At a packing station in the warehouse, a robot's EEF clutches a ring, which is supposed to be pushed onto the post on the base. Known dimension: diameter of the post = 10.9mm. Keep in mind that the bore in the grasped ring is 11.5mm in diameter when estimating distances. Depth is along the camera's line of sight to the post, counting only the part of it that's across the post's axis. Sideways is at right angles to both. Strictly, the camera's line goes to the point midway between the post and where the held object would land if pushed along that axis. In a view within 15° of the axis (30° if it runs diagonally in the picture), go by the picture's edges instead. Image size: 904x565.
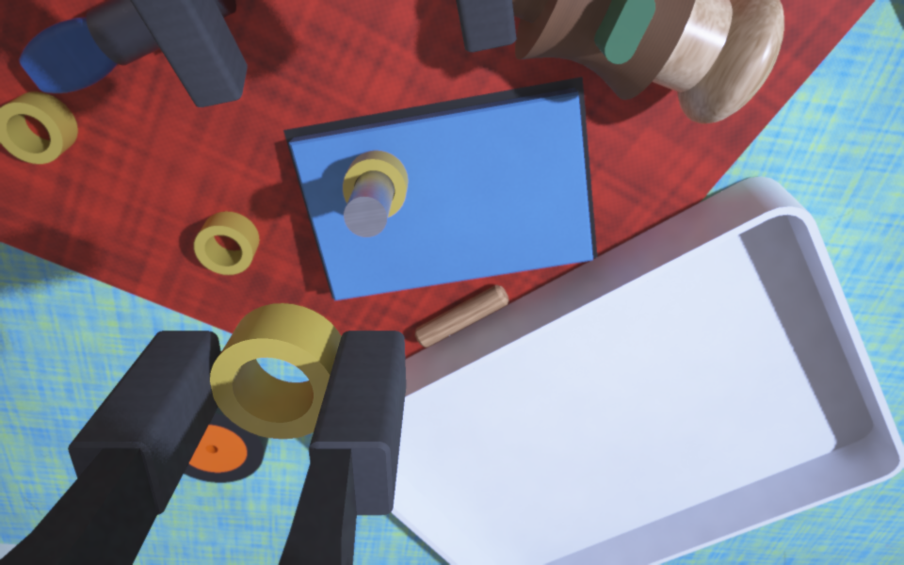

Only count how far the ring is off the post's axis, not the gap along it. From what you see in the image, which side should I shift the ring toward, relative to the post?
The right
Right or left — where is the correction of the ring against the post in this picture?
Right
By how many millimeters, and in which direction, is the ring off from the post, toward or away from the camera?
2.6 mm toward the camera
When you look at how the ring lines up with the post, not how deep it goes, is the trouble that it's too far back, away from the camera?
No
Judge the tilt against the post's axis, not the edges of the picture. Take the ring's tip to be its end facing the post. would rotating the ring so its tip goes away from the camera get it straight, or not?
yes
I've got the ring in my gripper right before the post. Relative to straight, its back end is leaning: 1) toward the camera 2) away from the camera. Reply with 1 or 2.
2
